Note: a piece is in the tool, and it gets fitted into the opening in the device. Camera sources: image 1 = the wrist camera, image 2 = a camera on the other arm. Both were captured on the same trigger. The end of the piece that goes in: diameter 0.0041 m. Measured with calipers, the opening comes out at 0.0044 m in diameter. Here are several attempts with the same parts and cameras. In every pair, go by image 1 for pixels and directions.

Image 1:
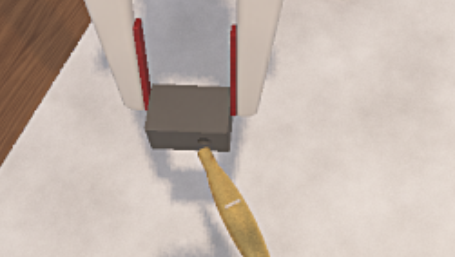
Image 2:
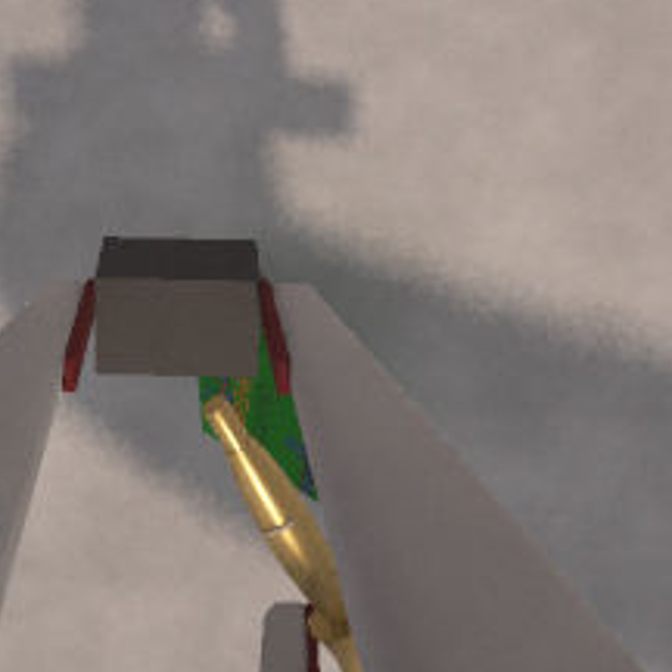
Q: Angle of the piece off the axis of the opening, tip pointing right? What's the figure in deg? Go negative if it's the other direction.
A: -29

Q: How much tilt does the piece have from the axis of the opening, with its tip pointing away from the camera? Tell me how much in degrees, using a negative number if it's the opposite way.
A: 6

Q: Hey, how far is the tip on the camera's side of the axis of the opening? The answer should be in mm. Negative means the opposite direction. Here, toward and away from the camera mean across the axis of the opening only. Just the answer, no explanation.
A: 4

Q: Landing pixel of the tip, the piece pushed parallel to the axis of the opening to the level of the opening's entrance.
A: [205, 134]

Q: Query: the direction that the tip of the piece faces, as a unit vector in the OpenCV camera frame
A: [-0.47, -0.75, 0.47]

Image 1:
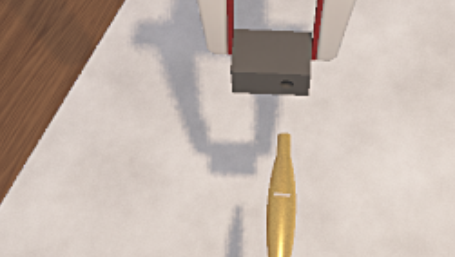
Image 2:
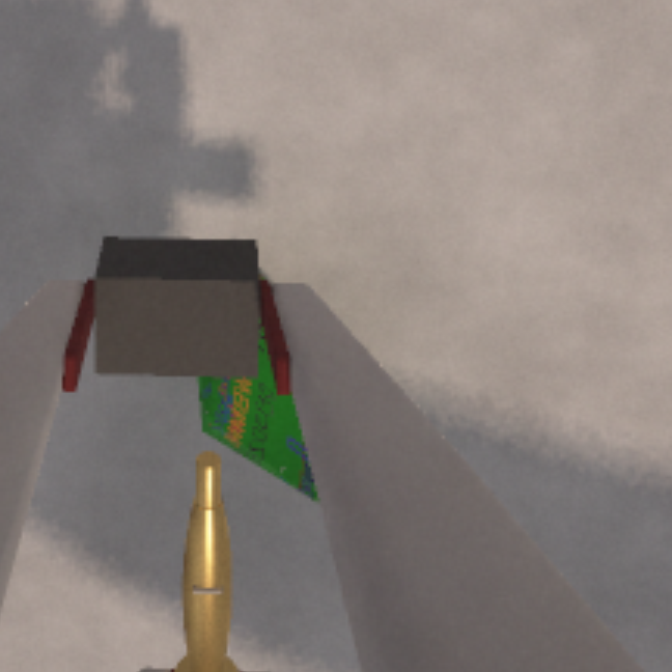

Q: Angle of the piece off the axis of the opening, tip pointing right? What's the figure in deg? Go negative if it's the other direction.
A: 0

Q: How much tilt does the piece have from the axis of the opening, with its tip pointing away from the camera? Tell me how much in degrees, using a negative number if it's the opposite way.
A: 0

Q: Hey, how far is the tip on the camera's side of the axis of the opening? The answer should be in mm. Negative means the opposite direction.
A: 0

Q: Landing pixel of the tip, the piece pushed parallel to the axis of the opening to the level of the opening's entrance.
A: [286, 84]

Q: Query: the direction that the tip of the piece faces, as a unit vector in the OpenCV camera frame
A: [0.03, -0.85, 0.53]

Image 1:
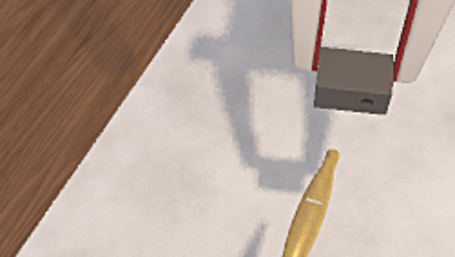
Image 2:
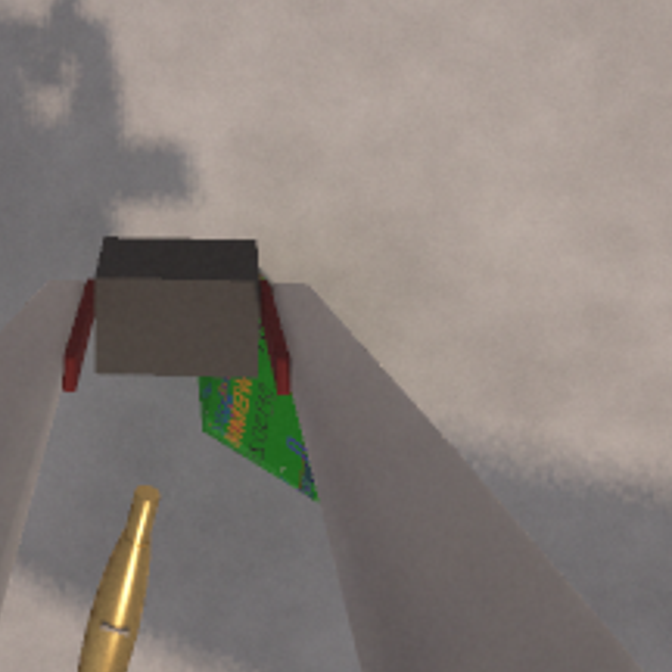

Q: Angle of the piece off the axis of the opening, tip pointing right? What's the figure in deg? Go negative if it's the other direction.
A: 13

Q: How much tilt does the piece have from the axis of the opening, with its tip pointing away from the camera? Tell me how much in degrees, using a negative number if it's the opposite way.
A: 7

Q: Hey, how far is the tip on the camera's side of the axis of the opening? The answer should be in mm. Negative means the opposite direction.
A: 4

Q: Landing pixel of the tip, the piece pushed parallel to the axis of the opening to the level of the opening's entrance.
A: [338, 93]

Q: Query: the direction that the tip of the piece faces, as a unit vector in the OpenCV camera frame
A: [0.34, -0.71, 0.61]
